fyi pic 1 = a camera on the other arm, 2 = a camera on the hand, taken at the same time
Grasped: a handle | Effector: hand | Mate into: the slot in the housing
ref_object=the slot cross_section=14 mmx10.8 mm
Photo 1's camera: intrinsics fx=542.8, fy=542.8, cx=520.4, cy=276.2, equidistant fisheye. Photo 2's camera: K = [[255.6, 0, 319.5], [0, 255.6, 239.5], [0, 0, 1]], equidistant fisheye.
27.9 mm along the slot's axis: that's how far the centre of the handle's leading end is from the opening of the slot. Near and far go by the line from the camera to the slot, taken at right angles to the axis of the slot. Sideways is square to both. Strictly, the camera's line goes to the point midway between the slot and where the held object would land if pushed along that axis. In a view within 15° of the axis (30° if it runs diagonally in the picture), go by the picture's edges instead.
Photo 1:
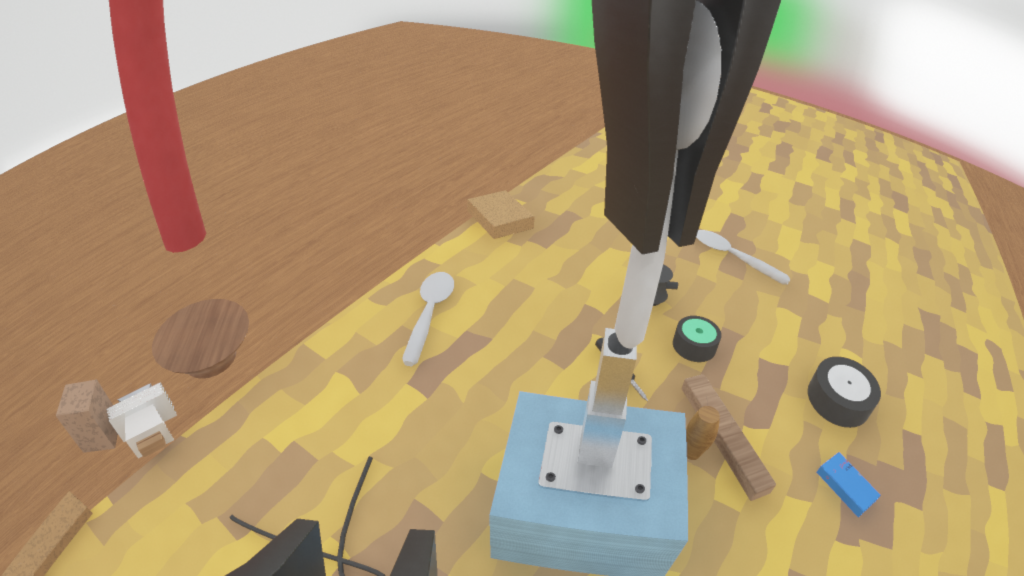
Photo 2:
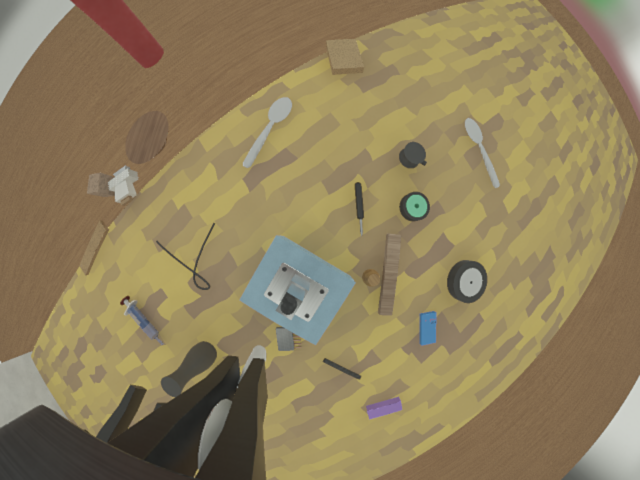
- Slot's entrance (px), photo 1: (620, 343)
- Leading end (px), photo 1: (627, 341)
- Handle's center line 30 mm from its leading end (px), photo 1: (644, 267)
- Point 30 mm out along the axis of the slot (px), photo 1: (632, 286)
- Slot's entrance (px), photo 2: (288, 306)
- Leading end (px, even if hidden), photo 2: (260, 351)
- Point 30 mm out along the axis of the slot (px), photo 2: (283, 318)
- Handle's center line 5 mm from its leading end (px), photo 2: (259, 354)
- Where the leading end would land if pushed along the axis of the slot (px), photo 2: (268, 336)
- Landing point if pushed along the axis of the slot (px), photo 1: (614, 395)
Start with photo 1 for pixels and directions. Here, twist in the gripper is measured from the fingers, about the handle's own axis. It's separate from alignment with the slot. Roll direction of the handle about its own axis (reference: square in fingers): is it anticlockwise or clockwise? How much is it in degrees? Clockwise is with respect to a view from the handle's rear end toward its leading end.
Anticlockwise, 4.0°
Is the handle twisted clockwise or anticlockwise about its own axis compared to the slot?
Anticlockwise
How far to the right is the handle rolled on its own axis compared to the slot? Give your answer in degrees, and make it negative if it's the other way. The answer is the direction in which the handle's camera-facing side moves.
+34.8
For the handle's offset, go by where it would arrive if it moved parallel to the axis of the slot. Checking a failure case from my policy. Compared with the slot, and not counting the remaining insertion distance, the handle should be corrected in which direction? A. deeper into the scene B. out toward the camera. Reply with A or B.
A
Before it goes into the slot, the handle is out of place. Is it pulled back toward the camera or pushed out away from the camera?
Pulled back
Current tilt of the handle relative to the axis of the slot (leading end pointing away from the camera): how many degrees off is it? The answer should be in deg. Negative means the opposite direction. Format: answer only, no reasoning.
-4.6
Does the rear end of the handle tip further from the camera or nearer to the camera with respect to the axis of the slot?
Further
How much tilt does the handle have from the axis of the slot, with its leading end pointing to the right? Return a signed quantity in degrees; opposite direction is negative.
-1.1
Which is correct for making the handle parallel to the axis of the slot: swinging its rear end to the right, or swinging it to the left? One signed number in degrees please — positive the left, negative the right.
+1.1
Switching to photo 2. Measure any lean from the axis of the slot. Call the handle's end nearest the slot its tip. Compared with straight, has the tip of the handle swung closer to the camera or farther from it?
farther
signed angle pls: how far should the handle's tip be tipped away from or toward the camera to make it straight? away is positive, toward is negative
-4.3°
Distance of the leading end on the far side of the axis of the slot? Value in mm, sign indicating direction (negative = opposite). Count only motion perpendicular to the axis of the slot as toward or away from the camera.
+29
